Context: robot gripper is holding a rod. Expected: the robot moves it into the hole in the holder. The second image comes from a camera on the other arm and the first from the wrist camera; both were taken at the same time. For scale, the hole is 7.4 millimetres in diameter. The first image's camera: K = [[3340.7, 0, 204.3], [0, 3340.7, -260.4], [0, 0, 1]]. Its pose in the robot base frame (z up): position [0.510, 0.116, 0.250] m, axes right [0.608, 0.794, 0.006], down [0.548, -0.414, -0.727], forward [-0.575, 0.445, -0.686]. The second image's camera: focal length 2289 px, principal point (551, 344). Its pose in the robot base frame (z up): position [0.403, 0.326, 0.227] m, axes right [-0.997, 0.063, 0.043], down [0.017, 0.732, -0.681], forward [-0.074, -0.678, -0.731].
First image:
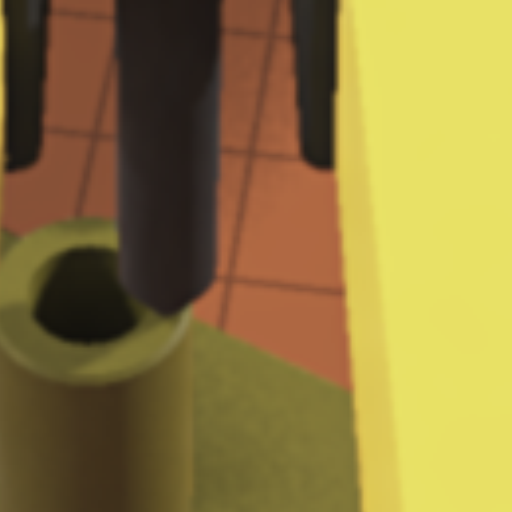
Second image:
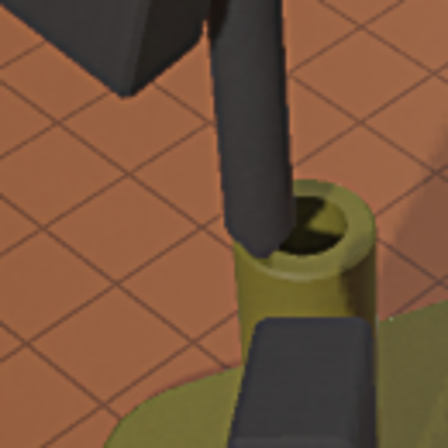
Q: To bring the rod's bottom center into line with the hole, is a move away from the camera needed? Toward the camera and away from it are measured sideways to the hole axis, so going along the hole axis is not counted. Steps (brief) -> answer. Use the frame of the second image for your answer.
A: The second image: bottom at (262, 251), hole at (303, 225)
The first image: bottom at (167, 304), hole at (89, 294)
Let g be the gap along the axis, d the offset away from the second image's camera, and s the offset to the right in the second image
s ≈ -3.6 mm
In the second image it looks -2.0 mm out along the axis: 0.72 g + 0.7 d + 0.01 s = -2.0
In the first image it looks -0.7 mm out along the axis: 0.61 g - 0.49 d + 0.63 s = -0.7
Solving: g = 0.2 mm, d = -3.0 mm
Answer: yes
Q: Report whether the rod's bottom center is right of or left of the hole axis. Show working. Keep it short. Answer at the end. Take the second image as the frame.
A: Bottom at (262, 251), hole at (303, 225)
Gap along the axis ≈ 0.2 mm
Pushed straight in, it lands at (262, 252)
Its miss has a component of 43.3 px left
Scale that way ≈ 11.91 px/mm
Offset = 43.3 / 11.91 = 3.6 mm
Answer: left
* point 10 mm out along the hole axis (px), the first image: (86, 187)
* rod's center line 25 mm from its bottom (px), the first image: (168, 20)
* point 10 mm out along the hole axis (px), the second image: (299, 137)
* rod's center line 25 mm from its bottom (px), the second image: (244, 18)
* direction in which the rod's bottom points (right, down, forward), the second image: [-0.04, 0.68, 0.73]
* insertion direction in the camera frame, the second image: [-0.04, 0.68, 0.73]
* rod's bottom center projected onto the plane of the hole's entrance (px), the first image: (167, 305)
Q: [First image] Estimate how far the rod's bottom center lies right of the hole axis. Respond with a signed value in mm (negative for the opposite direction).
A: 4.6
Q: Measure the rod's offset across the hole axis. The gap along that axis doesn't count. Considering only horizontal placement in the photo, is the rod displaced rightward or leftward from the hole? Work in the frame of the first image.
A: It's displaced rightward.
